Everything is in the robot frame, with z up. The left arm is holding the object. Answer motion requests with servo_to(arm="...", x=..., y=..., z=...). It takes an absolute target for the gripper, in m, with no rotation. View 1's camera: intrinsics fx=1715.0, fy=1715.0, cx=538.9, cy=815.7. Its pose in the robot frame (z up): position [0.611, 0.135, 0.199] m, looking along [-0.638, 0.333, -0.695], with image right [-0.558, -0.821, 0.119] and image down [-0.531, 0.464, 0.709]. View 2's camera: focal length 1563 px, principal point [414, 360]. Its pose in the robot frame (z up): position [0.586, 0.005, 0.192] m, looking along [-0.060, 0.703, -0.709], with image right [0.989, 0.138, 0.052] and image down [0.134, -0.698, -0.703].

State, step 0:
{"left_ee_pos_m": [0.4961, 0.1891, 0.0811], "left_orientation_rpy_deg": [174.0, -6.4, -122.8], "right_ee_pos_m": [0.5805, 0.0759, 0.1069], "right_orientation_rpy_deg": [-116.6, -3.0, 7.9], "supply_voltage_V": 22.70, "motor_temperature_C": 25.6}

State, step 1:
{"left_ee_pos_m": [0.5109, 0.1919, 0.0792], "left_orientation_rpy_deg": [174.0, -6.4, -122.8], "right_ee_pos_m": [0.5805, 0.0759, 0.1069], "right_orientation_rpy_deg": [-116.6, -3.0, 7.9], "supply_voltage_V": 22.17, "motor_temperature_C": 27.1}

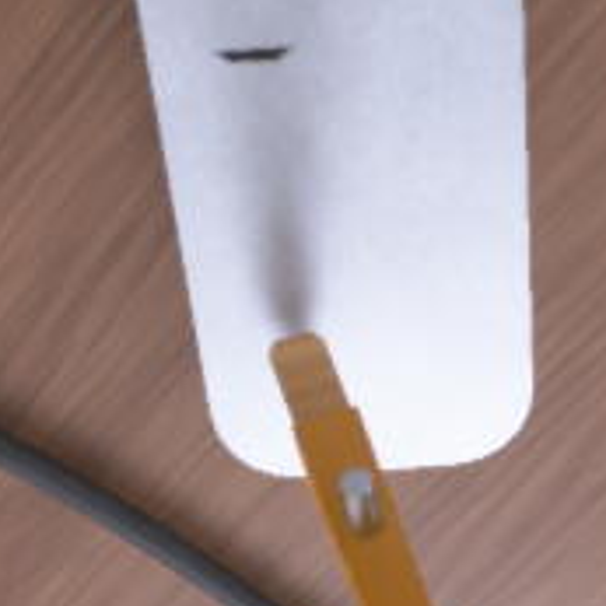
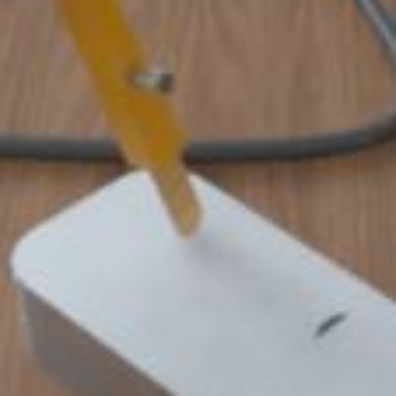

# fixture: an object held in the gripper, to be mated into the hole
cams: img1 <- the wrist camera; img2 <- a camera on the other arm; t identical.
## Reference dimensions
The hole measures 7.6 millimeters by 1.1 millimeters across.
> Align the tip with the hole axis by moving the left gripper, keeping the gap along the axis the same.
servo_to(arm="left", x=0.5375, y=0.1748, z=0.0792)
